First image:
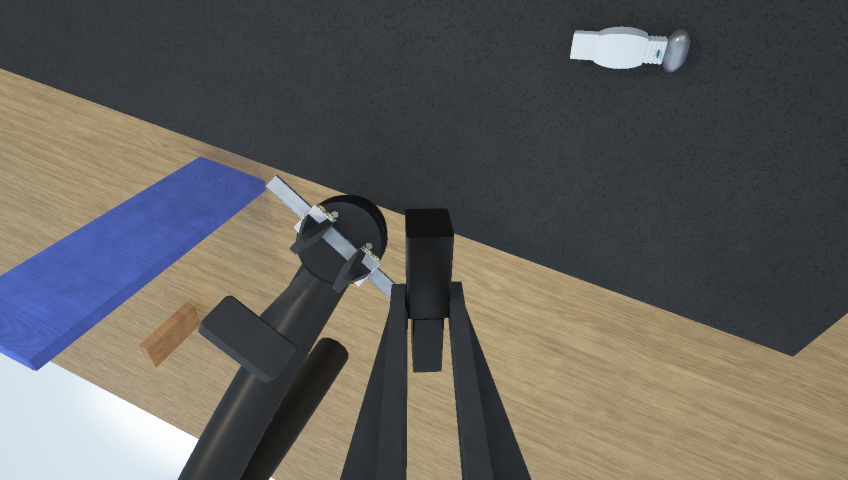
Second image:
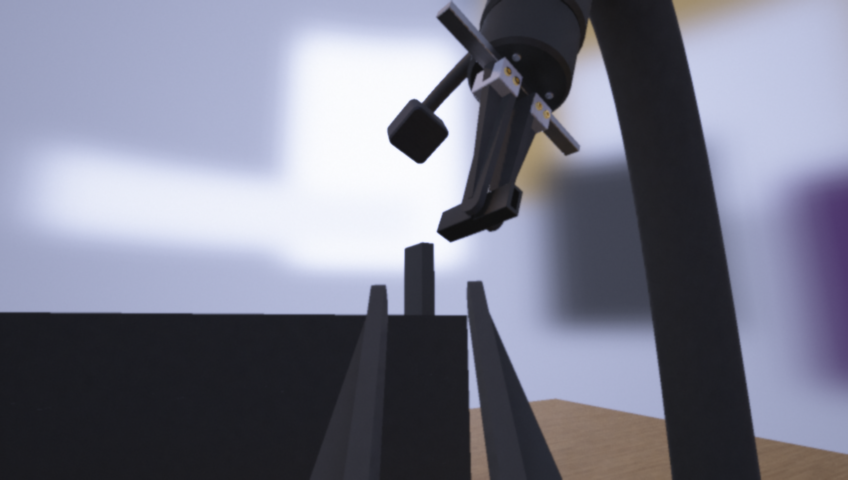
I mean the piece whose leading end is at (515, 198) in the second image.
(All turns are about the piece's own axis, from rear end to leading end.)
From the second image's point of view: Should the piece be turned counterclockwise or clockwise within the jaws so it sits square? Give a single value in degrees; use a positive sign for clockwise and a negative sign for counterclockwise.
-3
